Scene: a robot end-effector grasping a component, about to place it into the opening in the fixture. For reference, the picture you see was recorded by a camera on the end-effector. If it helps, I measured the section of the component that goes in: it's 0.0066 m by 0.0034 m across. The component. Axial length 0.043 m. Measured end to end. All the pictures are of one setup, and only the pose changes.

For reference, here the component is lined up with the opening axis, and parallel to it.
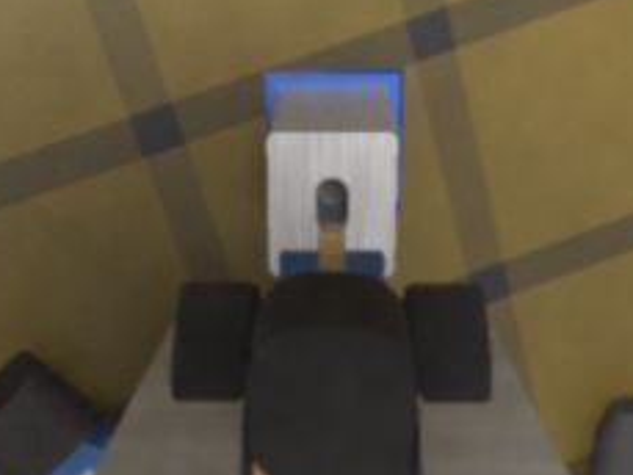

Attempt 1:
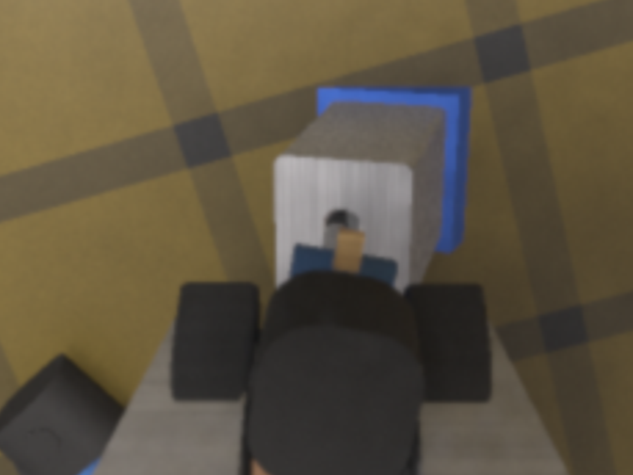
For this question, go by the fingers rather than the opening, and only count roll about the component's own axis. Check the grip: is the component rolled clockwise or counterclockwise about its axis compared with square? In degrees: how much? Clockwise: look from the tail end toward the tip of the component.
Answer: 10 deg clockwise
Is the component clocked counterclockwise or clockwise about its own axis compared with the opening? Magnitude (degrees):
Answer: 10 deg clockwise
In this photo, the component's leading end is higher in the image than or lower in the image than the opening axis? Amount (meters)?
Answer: 0.0001 m higher
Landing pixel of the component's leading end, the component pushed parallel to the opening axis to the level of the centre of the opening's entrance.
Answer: [340, 237]

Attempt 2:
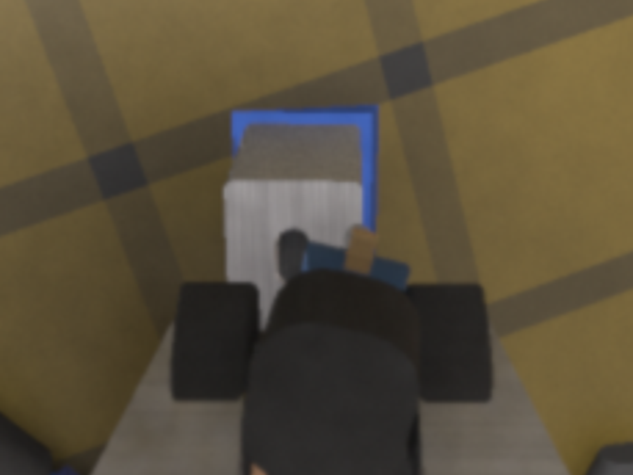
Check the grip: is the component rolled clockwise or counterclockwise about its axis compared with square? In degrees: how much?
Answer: 12 deg clockwise
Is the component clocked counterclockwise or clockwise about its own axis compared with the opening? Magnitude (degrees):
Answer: 12 deg clockwise
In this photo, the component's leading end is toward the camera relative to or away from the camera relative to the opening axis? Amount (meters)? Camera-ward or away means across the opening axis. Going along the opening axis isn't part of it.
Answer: 0.0037 m toward
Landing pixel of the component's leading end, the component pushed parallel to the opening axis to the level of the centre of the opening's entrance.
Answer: [355, 234]
